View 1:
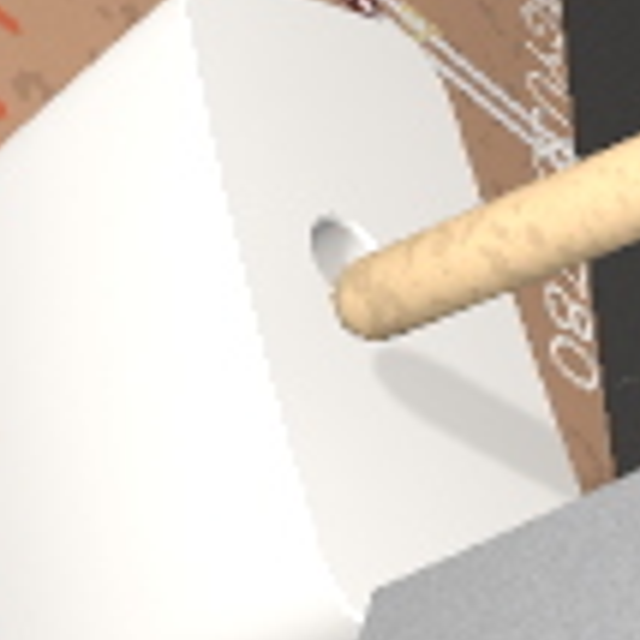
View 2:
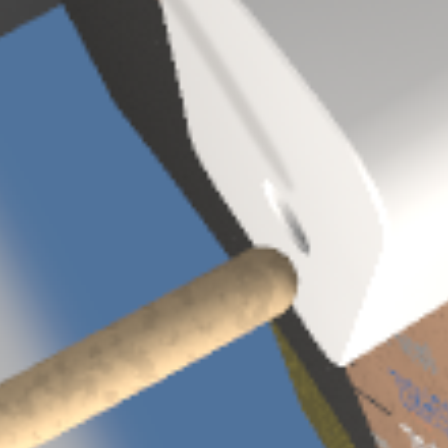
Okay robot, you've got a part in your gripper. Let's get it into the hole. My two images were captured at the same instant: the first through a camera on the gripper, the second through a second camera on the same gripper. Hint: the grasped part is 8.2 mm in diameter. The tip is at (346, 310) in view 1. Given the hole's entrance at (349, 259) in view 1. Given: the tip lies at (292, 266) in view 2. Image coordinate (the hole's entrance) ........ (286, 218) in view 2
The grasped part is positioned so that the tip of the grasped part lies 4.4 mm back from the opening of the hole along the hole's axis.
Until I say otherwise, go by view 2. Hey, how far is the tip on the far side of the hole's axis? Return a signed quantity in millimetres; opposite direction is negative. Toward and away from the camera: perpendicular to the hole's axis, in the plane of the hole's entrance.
-10
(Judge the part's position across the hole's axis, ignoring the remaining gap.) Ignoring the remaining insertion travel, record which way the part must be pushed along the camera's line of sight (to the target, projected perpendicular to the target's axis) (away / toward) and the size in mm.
Away, 10 mm
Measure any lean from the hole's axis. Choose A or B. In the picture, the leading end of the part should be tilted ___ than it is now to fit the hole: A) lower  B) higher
B
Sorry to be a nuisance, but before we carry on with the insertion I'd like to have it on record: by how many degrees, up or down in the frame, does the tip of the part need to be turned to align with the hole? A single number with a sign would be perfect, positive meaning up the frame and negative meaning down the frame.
+3°
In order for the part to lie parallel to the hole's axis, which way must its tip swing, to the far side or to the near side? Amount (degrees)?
7 degrees to the near side
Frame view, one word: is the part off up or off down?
down
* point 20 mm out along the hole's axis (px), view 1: (484, 171)
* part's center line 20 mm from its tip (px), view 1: (500, 246)
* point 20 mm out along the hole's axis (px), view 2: (154, 298)
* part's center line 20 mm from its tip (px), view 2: (145, 346)
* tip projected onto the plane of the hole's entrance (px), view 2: (323, 247)
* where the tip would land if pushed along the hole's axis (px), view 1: (317, 328)
